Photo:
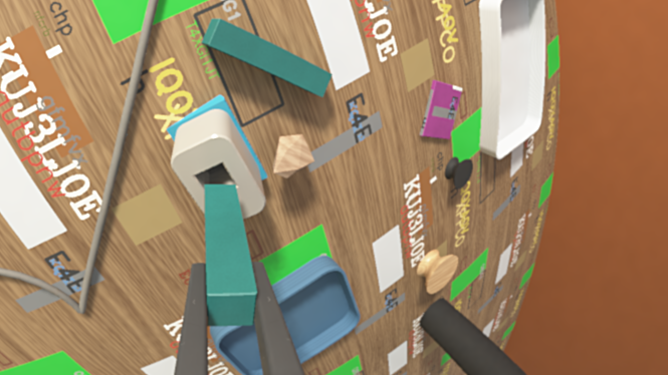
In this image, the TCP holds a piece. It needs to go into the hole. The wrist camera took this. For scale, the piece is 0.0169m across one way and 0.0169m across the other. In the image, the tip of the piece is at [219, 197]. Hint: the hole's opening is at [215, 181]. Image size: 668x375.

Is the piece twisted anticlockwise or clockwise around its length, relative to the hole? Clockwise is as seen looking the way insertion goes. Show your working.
Across its tip, its midline runs from [205, 198] to [234, 197]
Matched to the hole, that would run from [207, 204] to [232, 191]
So it's rolled about 29° clockwise
Answer: clockwise
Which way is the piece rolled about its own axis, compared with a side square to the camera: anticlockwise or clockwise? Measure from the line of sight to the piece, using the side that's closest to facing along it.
clockwise
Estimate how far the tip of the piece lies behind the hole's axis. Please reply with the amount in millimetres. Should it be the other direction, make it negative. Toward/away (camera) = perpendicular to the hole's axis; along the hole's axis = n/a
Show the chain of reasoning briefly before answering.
Tip at [219, 197], hole at [215, 181]
Gap along the axis ≈ 8.4 mm
Pushed straight in, it lands at [219, 189]
Its miss has a component of 7.7 px away from the viewer
Scale that way ≈ 1.45 px/mm
Offset = 7.7 / 1.45 = 5.3 mm
Answer: 5.3
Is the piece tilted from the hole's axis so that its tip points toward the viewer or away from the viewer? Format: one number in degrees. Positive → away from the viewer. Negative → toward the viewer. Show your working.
If it were straight, the piece would be seen about 36° from end-on
It's seen about 28° from end-on
Its rear end leans 36 - 28 = 8° toward the viewer, so its tip points away from the viewer
Answer: 8
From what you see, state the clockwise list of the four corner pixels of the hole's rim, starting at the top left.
[194, 176], [222, 163], [236, 186], [209, 198]
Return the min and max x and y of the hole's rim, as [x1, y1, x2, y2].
[194, 163, 236, 198]
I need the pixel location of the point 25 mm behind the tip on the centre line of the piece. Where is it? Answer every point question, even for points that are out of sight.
[222, 221]
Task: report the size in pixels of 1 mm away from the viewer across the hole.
1.5
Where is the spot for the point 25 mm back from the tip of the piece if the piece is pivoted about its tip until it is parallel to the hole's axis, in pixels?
[220, 227]
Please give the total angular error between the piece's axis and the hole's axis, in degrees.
9
